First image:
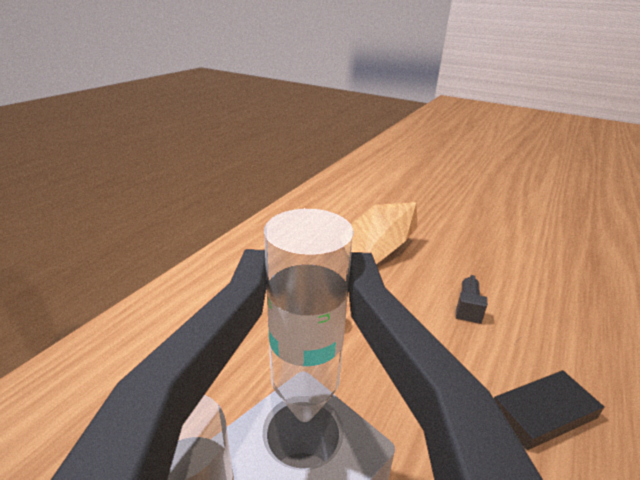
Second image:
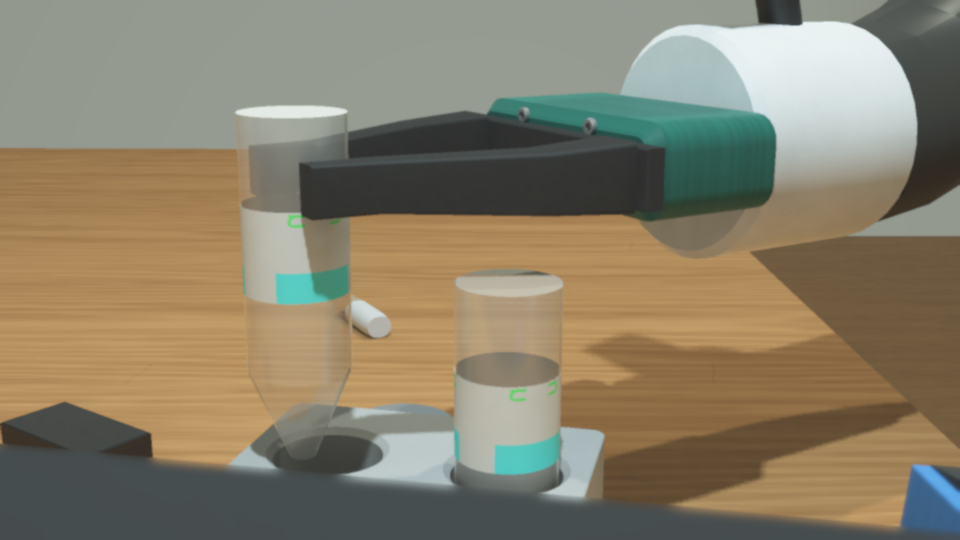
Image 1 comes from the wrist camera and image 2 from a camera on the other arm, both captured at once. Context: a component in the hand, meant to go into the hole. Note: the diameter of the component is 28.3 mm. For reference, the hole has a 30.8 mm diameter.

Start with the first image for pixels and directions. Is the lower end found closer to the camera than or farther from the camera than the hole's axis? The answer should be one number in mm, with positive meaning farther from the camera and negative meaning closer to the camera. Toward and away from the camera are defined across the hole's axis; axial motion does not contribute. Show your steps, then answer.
The first image: lower end at x=304, y=414, hole at x=303, y=430
The second image: lower end at x=303, y=454, hole at x=328, y=450
Let g be the gap along the axis, d the offset away from the first image's camera, and s the offset to the right in the first image
s ≈ 0.5 mm
In the first image it looks 6.1 mm out along the axis: 0.55 g + 0.83 d = 6.1
In the second image it looks -0.8 mm out along the axis: 0.92 g - 0.16 d + 0.36 s = -0.8
Solving: g = 0.2 mm, d = 7.2 mm
=> 7.2
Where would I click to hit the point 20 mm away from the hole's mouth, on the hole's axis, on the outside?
x=303, y=399
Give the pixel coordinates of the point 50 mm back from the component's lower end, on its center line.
x=306, y=331
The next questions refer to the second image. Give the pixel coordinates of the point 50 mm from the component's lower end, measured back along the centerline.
x=297, y=279
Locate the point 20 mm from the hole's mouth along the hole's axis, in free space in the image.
x=325, y=382
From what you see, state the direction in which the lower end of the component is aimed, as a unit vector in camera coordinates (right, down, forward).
[-0.01, 0.97, 0.25]
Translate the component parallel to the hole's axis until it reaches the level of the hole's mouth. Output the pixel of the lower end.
x=303, y=454
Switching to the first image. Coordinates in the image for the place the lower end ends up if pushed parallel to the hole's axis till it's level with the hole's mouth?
x=304, y=414
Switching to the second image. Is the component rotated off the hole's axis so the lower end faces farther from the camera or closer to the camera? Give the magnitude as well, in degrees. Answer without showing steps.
0 deg
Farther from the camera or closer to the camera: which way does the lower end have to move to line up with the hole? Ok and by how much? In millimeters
Farther, 2.3 mm
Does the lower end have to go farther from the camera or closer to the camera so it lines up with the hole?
Farther
